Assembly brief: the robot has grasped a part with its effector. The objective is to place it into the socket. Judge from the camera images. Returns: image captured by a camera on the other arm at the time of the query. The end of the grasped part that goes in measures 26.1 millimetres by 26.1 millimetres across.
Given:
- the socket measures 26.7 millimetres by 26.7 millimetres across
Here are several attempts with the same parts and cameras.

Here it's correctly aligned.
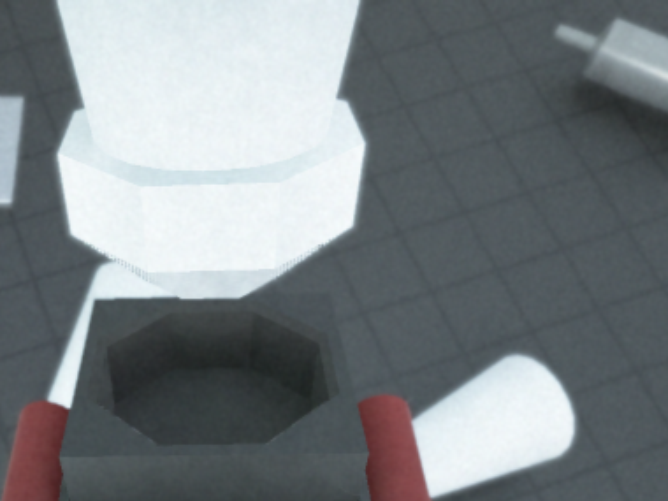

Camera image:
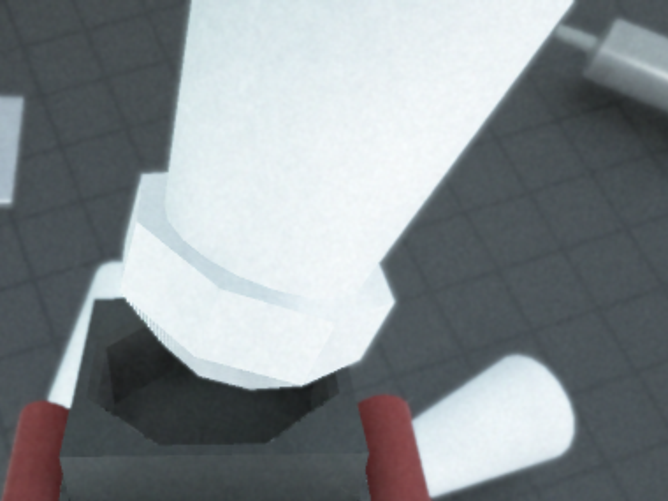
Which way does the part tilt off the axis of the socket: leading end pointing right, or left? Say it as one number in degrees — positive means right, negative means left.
-19.5
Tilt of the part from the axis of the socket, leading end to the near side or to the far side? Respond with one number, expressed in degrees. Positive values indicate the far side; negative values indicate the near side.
-0.7
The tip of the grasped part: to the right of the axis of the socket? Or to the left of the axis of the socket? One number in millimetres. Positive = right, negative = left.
1.3
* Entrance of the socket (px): (211, 364)
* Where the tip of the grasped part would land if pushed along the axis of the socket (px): (222, 372)
